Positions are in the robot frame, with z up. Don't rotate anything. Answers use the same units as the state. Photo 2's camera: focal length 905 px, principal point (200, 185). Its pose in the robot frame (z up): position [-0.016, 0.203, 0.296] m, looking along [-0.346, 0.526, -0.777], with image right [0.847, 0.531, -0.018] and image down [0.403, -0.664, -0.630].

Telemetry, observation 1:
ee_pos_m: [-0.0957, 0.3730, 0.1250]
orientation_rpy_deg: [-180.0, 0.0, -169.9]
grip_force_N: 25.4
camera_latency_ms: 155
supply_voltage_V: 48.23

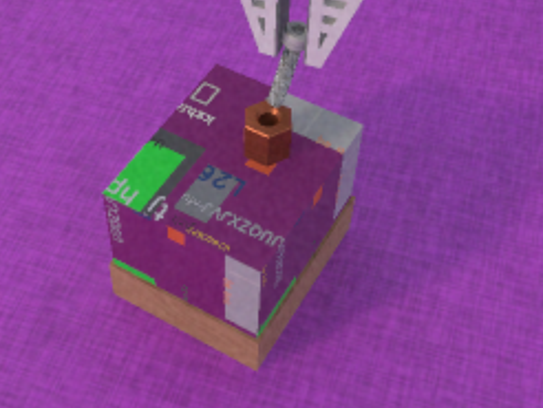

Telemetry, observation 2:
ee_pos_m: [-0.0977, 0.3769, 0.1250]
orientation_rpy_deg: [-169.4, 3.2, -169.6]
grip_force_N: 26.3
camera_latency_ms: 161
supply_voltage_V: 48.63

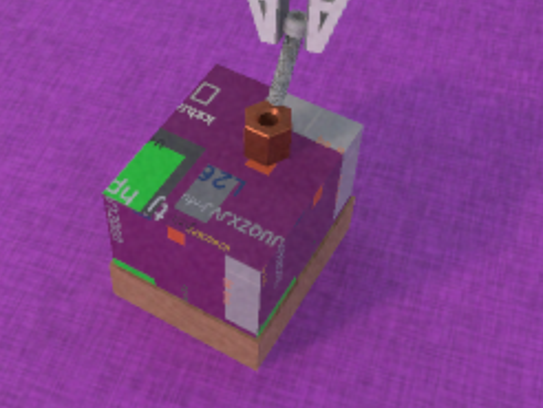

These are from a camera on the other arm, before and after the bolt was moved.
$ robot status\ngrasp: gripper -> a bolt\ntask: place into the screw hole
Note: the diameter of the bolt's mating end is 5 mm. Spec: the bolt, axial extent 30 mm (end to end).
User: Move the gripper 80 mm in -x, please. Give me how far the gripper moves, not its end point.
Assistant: [-0.0800, 0.0000, 0.0000]

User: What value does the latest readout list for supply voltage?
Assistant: 48.63 V

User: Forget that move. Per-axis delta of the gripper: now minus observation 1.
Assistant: [-0.0020, 0.0039, 0.0000]
